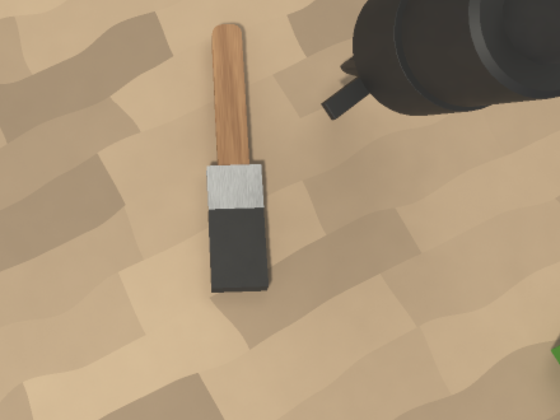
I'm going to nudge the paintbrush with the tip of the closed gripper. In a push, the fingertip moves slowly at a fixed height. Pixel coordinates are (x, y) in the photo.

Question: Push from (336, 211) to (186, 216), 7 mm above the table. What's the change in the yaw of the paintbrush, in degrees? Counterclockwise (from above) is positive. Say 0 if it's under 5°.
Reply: -30
